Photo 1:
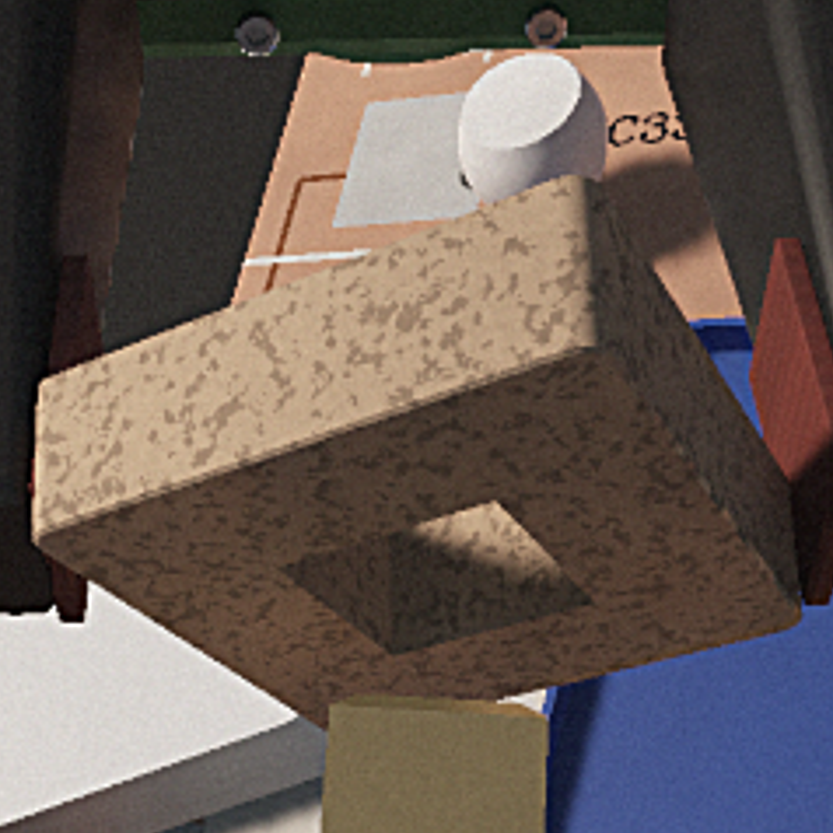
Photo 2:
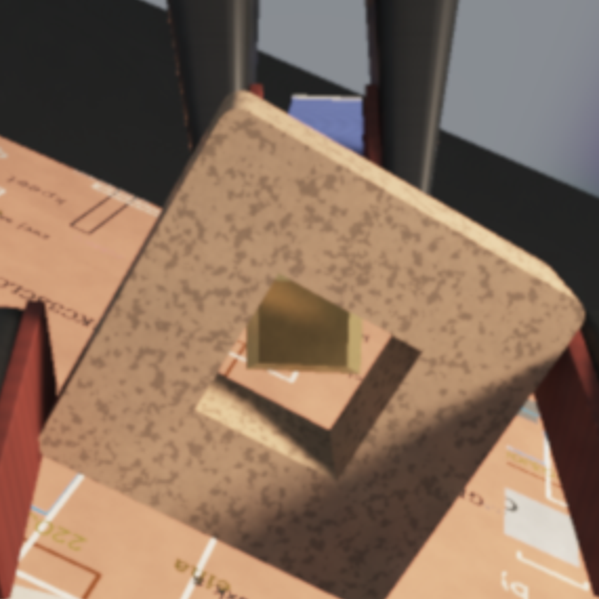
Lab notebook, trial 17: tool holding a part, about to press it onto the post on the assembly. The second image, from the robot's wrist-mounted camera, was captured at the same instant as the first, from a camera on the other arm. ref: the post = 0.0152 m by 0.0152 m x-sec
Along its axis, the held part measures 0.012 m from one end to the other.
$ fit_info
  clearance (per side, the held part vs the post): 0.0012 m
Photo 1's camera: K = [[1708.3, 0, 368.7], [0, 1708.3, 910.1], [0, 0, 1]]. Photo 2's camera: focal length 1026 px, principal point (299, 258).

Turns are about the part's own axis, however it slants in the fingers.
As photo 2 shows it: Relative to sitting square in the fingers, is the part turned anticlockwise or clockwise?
Clockwise
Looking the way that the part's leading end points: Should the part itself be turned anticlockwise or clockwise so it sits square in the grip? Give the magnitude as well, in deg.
Anticlockwise, 29°
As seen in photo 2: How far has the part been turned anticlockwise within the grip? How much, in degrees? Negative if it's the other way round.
-29
